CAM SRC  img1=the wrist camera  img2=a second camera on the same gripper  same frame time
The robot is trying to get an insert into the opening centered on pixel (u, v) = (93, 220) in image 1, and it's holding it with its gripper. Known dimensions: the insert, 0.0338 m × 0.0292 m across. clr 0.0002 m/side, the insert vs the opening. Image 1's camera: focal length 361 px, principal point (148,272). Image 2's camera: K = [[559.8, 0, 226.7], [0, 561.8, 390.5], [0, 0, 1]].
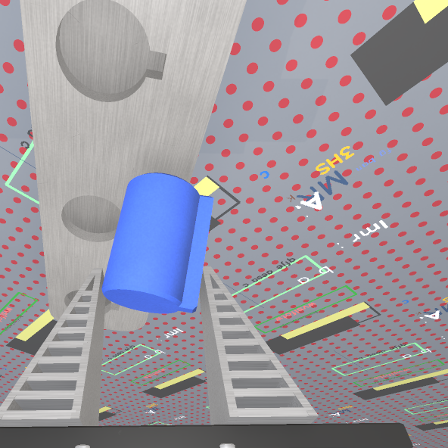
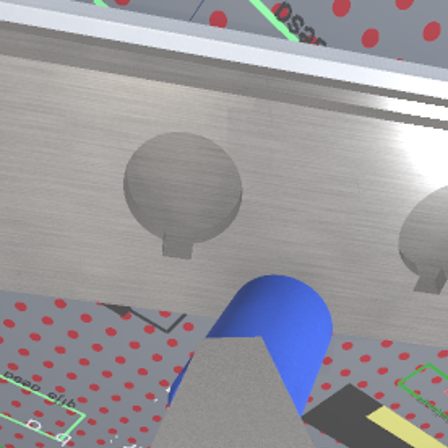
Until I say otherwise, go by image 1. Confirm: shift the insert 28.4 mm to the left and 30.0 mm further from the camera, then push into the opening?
No. Swing the insert's back end 6° to the right and 20° nearer to the camera, pivoting on its leading end. Twist it 10° clockwise, as seen from its back end. Then make that move, and slide it straight in.
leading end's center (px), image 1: (163,193)
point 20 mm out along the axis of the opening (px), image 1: (87,252)
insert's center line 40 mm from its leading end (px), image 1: (143,290)
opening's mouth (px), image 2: (183,192)
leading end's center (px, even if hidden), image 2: (281,321)
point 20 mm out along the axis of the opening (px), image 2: (176,236)
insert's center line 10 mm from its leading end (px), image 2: (270,340)
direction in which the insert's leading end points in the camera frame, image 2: [0.34, -0.58, 0.74]
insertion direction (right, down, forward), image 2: [0.02, -0.74, 0.67]
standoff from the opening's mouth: 11.0 mm
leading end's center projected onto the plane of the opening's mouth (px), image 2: (279,296)
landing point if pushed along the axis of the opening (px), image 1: (164,176)

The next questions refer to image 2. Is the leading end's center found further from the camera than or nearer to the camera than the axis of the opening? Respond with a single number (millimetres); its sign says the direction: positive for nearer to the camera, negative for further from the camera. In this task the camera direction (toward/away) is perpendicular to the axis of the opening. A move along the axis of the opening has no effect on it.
-31.9

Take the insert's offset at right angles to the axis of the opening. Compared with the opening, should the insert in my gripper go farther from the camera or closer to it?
It should go closer to the camera.
